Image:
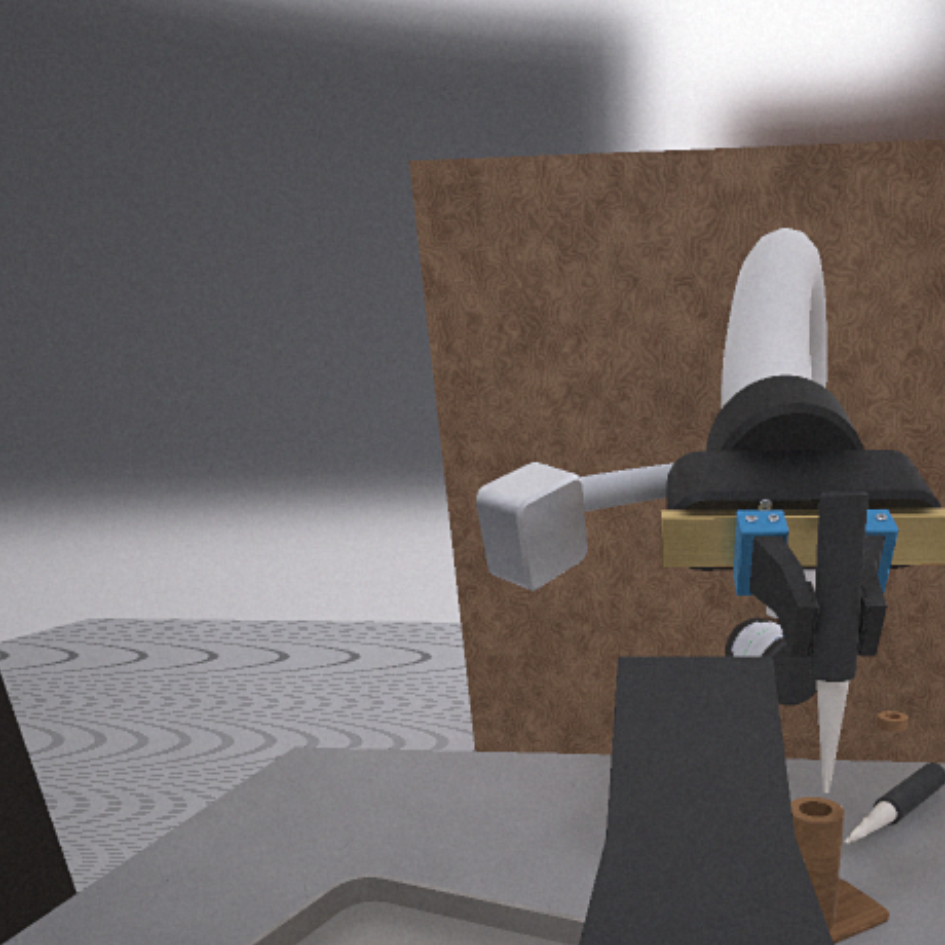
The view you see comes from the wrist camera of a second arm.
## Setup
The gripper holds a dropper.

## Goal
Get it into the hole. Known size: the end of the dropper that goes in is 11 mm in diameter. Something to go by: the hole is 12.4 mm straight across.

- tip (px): (826, 791)
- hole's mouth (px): (815, 808)
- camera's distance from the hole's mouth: 28.1 cm
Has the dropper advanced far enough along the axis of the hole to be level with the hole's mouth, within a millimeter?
no
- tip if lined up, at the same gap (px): (817, 777)
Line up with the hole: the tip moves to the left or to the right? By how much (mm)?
left, 3 mm
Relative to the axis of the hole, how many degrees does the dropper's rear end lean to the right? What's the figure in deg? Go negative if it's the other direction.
-1
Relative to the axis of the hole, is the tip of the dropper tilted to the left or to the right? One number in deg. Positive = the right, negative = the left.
+1
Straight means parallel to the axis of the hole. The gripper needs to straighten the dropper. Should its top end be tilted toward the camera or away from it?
toward
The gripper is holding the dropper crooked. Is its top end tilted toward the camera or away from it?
away
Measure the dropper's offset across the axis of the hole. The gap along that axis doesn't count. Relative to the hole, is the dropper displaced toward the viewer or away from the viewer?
Toward the viewer
